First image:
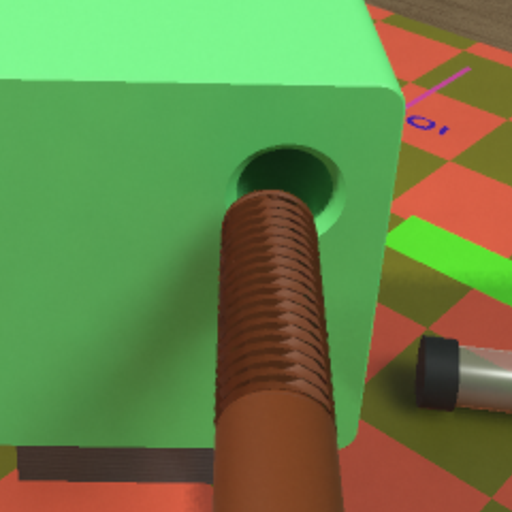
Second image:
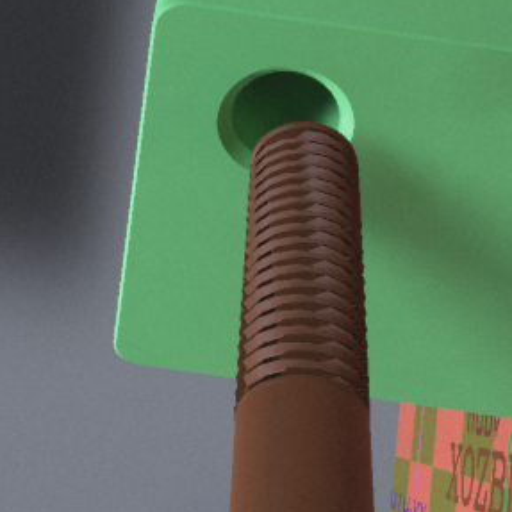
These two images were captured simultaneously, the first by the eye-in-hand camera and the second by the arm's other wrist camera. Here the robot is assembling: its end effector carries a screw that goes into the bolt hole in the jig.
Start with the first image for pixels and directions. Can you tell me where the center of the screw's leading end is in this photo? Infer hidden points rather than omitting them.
(268, 227)
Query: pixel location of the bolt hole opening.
(285, 196)
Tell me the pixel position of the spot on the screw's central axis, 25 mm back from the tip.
(271, 325)
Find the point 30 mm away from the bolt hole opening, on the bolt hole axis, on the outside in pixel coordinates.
(306, 310)
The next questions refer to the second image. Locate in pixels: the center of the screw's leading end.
(304, 160)
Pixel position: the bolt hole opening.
(285, 124)
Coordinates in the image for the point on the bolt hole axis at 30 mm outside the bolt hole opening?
(283, 256)
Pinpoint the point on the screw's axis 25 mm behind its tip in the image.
(303, 283)
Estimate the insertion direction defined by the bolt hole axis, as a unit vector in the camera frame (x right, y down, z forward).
[0.08, -0.55, 0.83]
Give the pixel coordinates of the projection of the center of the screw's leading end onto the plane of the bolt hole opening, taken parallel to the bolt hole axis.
(304, 144)
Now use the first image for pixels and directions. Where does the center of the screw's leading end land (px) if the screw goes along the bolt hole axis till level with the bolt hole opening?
(266, 212)
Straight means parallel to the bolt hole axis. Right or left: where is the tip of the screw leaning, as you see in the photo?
right
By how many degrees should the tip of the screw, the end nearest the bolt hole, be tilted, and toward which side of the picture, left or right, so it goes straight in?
4° to the left
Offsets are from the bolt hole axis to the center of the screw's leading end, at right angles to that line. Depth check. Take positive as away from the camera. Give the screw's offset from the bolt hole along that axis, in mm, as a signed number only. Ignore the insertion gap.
+2.7
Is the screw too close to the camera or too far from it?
Too far
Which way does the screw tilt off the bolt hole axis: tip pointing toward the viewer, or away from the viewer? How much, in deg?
1 deg away
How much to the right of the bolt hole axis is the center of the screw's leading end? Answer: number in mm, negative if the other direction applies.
-3.6
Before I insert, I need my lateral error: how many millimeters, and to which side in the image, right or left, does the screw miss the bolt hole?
3.6 mm, left
